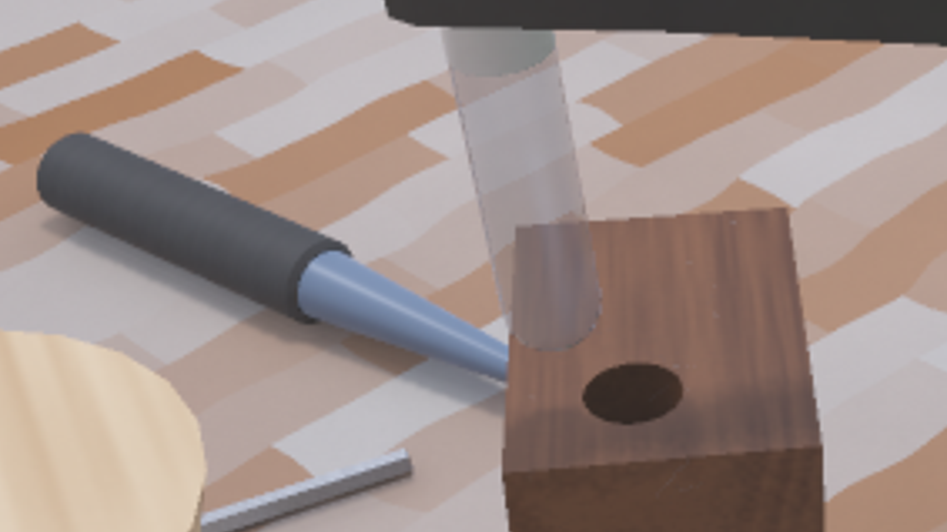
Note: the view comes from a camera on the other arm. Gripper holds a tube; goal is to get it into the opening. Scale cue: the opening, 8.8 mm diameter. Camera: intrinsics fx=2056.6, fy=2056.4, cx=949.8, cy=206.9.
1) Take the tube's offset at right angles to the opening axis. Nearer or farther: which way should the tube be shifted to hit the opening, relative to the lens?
Farther
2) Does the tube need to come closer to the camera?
No.
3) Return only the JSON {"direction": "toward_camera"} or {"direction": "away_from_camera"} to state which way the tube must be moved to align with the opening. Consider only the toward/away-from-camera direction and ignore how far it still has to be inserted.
{"direction": "away_from_camera"}
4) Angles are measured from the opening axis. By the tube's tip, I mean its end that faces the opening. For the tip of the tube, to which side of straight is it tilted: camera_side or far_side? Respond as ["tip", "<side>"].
["tip", "far_side"]
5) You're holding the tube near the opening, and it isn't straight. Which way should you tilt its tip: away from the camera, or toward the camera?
toward
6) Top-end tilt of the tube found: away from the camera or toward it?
The top end is tilted 3° toward the camera.
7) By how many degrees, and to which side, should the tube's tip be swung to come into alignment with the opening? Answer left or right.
3 degrees, left
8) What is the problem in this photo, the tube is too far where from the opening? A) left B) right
A
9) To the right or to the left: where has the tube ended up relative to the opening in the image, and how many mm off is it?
To the left, 6 mm
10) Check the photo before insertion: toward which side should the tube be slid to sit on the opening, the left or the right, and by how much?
The right, 6 mm
